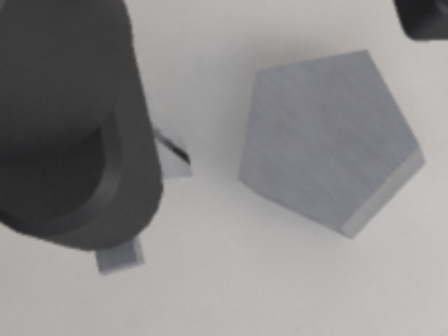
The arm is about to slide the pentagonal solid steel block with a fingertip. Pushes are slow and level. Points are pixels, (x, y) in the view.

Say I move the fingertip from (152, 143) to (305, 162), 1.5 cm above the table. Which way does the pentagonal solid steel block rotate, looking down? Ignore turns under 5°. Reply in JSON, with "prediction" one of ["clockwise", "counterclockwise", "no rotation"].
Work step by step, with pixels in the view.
In the view, it goes mostly right.
The center of mass is at (331, 143).
The push's line passes below the center of mass.
Pushing right, below the center of mass, turns it counterclockwise.
Answer: {"prediction": "counterclockwise"}
